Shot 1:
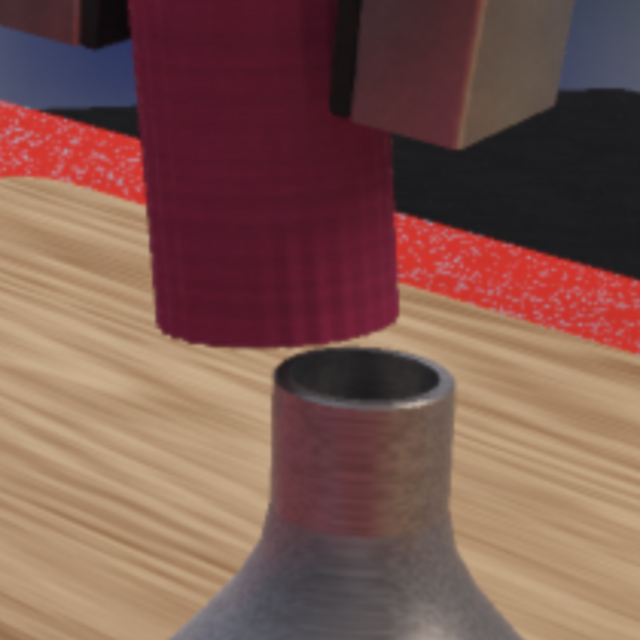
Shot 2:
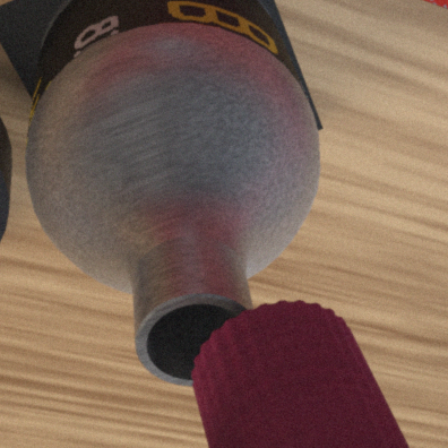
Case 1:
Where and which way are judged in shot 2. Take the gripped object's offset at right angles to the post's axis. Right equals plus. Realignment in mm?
-8.3 mm
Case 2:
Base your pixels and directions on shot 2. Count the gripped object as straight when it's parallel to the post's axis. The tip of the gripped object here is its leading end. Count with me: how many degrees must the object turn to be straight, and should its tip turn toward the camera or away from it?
2 degrees, away from the camera.
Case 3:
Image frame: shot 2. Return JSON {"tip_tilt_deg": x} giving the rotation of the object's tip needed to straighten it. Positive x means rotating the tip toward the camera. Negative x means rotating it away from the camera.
{"tip_tilt_deg": -2}
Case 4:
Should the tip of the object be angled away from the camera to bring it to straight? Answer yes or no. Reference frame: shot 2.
yes
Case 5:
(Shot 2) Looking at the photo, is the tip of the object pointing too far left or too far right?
It's pointing too far left.
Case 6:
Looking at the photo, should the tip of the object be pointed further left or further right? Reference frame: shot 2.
It should be pointed further right.
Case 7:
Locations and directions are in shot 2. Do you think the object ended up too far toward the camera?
No
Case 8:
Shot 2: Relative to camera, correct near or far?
Near
